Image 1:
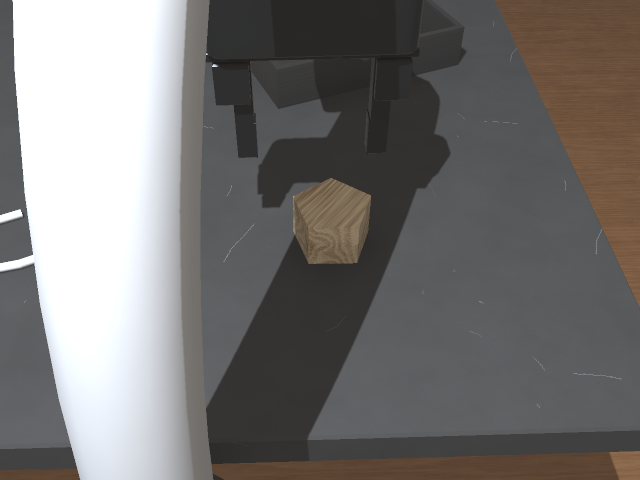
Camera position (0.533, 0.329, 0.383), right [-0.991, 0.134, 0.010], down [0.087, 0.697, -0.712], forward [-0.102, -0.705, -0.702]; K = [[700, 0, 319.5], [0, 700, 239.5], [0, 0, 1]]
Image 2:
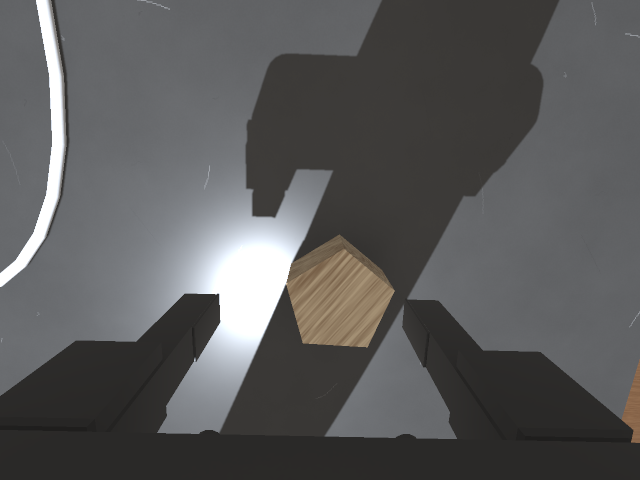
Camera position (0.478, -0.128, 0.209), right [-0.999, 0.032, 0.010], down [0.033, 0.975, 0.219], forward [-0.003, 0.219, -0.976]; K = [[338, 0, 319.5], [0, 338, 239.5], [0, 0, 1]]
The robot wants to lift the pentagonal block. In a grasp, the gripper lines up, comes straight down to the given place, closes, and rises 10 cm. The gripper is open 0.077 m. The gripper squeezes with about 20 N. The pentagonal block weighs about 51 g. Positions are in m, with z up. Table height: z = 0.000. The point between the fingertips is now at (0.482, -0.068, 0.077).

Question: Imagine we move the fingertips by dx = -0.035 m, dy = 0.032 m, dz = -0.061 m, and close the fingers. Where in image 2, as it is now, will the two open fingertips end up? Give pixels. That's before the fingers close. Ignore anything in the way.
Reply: (309, 312) and (433, 315)

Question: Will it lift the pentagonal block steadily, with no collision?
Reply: No.
